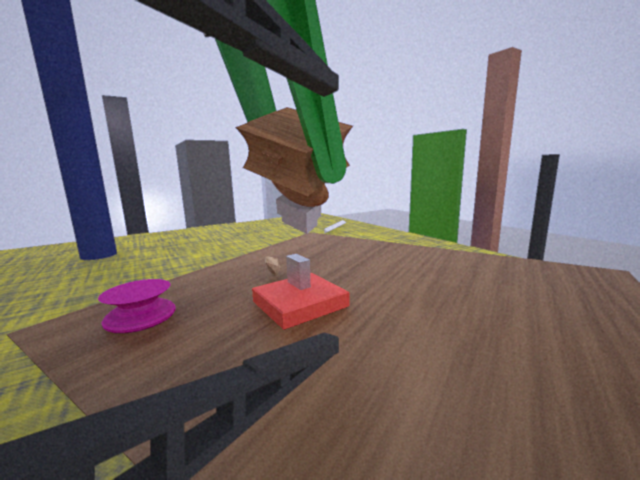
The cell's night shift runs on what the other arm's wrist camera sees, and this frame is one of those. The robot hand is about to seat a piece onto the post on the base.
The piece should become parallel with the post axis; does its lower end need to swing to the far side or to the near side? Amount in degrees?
near side, 28.1°
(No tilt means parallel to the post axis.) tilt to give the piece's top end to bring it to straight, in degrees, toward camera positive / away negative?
-28.1°
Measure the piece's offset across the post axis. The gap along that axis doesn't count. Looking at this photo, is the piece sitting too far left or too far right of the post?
It's sitting too far right.
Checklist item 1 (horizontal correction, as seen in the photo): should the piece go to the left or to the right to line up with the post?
Left
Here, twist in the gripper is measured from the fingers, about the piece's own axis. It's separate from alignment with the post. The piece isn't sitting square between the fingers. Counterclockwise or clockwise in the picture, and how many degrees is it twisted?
Counterclockwise, 16.4°
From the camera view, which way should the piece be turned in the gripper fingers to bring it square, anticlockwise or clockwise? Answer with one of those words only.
clockwise
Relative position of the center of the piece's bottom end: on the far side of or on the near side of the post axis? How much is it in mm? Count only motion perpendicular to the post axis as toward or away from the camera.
Unclear from this view: somewhere between 2.0 mm to the near side and 10.0 mm to the far side. A closer look or another angle would help.
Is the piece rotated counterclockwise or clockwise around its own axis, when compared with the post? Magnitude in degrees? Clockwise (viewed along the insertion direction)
counterclockwise, 19.6°
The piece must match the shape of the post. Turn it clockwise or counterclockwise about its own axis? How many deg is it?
clockwise, 19.6°
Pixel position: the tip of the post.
(297, 257)
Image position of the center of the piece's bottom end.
(299, 223)
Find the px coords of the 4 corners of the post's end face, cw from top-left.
(286, 255), (296, 253), (309, 259), (299, 262)
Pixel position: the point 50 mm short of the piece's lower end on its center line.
(297, 167)
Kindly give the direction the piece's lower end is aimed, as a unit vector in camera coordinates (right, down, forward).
[-0.02, 0.75, 0.66]
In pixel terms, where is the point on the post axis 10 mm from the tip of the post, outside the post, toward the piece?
(297, 246)
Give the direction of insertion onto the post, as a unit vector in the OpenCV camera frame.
[0.02, 0.97, 0.23]
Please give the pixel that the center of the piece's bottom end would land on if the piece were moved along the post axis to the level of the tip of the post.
(300, 256)
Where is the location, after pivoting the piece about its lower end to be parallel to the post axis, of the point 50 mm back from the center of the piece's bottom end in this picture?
(296, 159)
